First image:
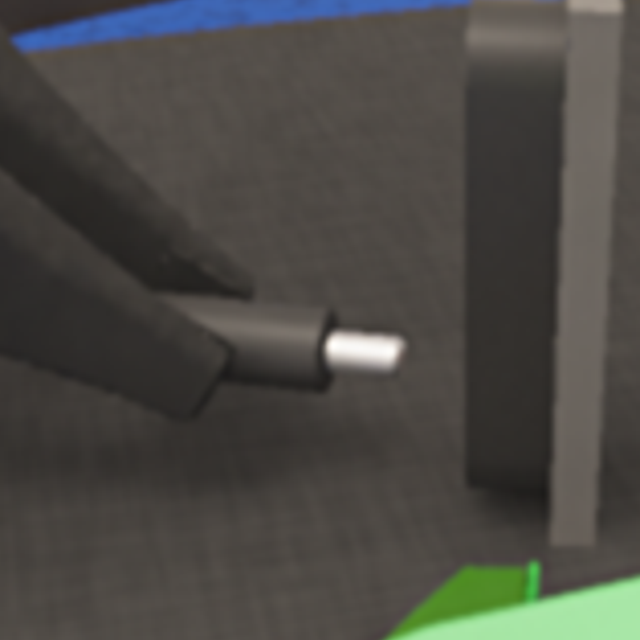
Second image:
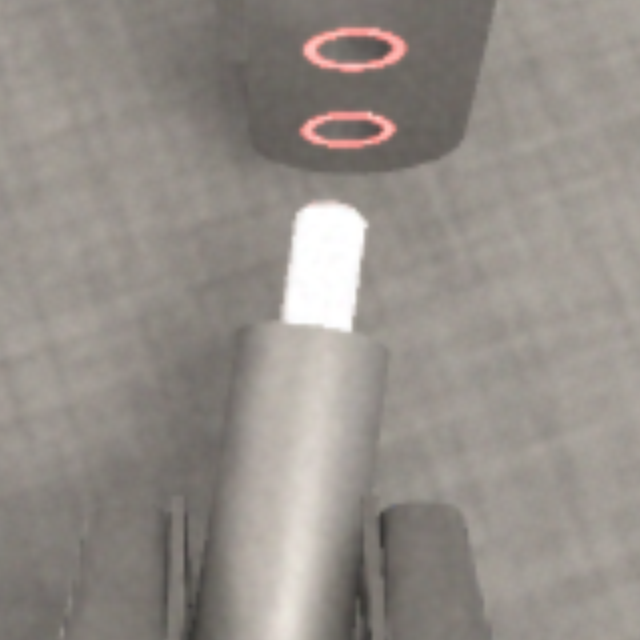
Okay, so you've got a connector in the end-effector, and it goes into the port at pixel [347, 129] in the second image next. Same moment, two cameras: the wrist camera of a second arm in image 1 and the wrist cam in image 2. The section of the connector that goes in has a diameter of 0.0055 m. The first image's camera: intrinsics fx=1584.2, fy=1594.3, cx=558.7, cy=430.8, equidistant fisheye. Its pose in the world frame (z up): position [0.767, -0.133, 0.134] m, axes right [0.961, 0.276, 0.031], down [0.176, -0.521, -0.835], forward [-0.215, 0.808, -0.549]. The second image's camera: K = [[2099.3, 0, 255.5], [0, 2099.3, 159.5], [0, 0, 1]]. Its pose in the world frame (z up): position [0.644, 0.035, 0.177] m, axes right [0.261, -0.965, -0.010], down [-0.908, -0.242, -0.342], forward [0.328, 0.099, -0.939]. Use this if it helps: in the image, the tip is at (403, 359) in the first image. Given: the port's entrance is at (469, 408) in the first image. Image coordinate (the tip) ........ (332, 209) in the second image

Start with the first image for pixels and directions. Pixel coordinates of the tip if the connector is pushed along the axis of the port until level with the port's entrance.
(469, 361)

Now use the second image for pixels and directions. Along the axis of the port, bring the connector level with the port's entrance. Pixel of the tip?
(329, 99)

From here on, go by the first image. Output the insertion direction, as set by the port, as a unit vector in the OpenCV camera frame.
[1.00, 0.03, 0.01]

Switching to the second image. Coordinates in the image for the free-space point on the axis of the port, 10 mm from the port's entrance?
(350, 244)

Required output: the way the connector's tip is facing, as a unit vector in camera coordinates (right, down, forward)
[0.14, -0.93, 0.33]

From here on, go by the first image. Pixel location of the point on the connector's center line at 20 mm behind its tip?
(267, 345)

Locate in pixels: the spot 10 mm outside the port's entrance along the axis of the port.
(398, 406)

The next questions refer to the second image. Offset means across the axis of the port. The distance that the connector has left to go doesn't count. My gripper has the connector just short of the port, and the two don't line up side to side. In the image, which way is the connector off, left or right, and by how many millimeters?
Left, 1.4 mm

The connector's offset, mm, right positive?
-1.4 mm

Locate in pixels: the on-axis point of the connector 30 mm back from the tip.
(278, 590)

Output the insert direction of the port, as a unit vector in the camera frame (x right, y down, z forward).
[-0.01, -0.94, 0.34]

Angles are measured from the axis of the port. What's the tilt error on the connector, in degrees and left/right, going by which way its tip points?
9° right

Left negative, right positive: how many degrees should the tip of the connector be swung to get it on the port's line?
-9°

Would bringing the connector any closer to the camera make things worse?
Yes

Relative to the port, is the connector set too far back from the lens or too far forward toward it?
Too far forward toward the lens, 6.8 mm.

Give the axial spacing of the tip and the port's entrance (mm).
9.3 mm

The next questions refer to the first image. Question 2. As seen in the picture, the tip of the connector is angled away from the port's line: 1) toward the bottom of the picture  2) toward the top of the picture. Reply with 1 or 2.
1

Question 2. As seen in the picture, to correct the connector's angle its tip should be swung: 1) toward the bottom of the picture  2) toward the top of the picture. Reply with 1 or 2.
2
